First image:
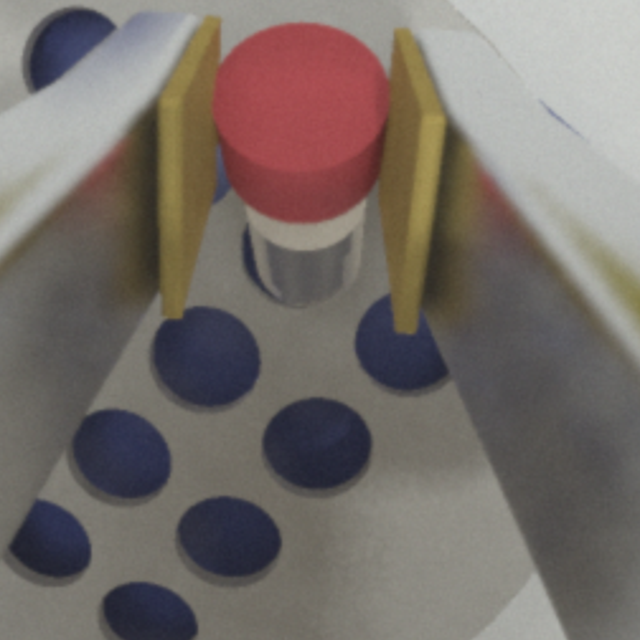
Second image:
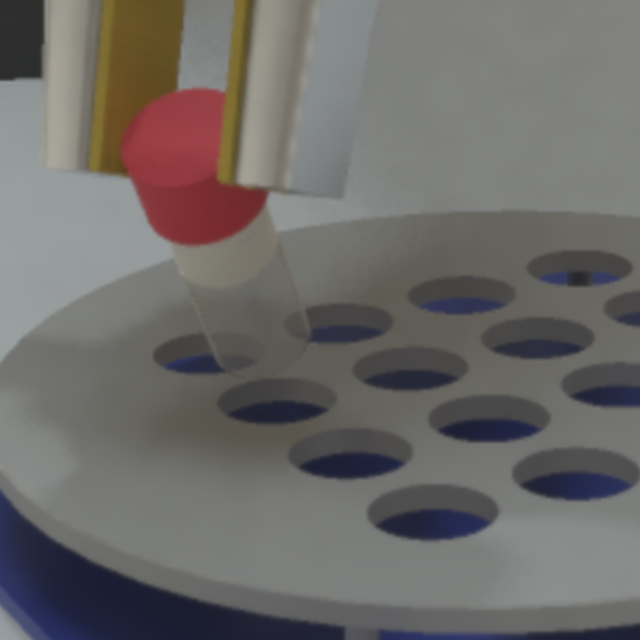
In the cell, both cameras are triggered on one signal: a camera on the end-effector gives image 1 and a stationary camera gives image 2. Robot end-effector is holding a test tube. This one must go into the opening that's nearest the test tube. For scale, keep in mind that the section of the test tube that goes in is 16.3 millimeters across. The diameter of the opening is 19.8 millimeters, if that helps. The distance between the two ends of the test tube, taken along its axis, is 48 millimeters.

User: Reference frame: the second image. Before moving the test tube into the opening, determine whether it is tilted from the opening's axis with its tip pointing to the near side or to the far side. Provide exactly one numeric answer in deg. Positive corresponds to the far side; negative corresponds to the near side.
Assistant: +28

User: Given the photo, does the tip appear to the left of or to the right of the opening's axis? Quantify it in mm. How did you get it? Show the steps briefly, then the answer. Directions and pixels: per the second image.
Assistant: Tip at [263, 343], opening at [276, 400]
Gap along the axis ≈ 9.9 mm
Pushed straight in, it lands at [265, 399]
Its miss has a component of 10.8 px left
Scale that way ≈ 6.04 px/mm
Offset = 10.8 / 6.04 = 1.8 mm
=> 1.8 mm left

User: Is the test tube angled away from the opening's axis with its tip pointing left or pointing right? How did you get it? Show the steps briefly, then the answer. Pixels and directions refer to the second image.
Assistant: Tip at [263, 343]
30 mm back along its center line: [216, 220]
If it were straight, that would be at [253, 165]
The difference has a component of 39.6 px left
At about 6.42 px/mm, that's 39.6 / 6.42 = 6.2 mm
Its back end leans asin(6.2 / 30) = 12° that way, so its tip points right
=> right

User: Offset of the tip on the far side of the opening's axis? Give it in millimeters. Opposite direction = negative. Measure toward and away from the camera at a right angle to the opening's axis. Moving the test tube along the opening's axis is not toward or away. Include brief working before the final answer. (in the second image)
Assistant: Tip at [263, 343], opening at [276, 400]
Gap along the axis ≈ 9.9 mm
Pushed straight in, it lands at [265, 399]
Its miss has a component of 2.0 px to the far side
Scale that way ≈ 2.34 px/mm
Offset = 2.0 / 2.34 = 0.9 mm
=> +0.9

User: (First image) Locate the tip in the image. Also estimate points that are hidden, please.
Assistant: [308, 260]

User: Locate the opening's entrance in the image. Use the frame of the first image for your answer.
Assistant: [297, 251]

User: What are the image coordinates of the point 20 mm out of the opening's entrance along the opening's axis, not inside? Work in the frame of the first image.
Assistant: [293, 270]

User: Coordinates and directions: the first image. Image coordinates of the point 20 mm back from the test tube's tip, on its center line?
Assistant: [305, 206]

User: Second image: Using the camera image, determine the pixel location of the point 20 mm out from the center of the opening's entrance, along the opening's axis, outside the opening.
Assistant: [271, 285]

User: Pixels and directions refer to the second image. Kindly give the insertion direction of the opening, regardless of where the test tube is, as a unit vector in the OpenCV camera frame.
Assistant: [0.04, 0.88, 0.48]

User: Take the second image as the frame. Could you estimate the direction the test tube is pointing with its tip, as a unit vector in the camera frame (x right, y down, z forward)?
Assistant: [0.23, 0.52, 0.82]

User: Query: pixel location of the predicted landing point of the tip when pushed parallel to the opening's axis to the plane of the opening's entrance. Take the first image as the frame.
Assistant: [309, 252]

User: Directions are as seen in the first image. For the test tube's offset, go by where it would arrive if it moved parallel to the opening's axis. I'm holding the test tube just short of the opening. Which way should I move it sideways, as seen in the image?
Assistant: Left.

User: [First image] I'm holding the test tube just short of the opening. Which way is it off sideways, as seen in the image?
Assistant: Right.
